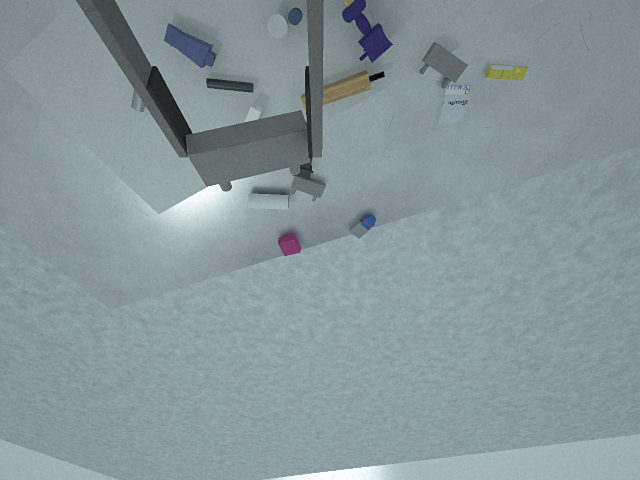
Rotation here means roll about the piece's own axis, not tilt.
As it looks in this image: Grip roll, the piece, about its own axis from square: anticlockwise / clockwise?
Anticlockwise
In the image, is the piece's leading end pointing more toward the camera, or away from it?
Away
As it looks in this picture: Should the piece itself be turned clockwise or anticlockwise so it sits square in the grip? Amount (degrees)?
Clockwise, 16°
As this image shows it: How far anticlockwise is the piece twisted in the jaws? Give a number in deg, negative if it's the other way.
16
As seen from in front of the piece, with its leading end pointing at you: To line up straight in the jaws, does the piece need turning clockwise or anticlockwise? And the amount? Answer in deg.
Anticlockwise, 16°
